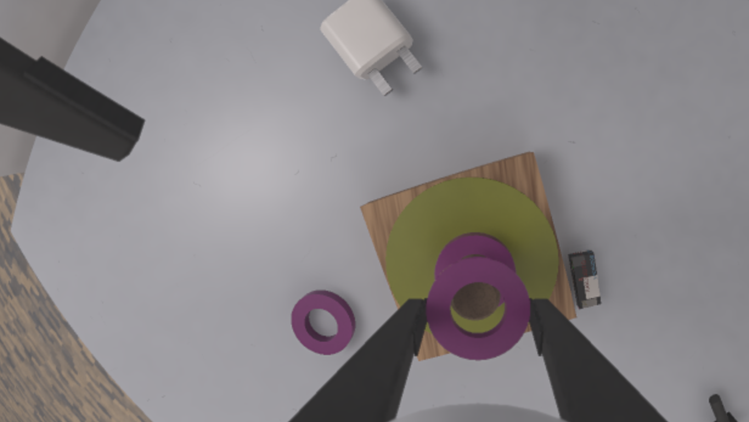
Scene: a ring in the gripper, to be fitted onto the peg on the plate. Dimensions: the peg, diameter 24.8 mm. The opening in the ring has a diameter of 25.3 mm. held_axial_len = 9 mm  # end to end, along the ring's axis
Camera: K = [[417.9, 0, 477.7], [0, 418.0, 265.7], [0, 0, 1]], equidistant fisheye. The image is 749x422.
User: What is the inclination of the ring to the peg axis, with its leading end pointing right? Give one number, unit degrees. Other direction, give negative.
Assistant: -2

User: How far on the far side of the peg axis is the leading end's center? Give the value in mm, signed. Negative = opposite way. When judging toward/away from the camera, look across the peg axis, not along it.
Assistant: 0.7

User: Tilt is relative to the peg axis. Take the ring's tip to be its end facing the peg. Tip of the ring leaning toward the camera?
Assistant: No
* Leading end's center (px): (477, 306)
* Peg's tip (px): (474, 298)
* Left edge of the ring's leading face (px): (427, 306)
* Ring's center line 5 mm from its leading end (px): (478, 308)
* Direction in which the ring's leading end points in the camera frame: [-0.03, -0.09, 1.00]
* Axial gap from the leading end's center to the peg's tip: 8.5 mm
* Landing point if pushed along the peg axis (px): (477, 300)
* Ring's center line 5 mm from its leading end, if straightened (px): (477, 310)
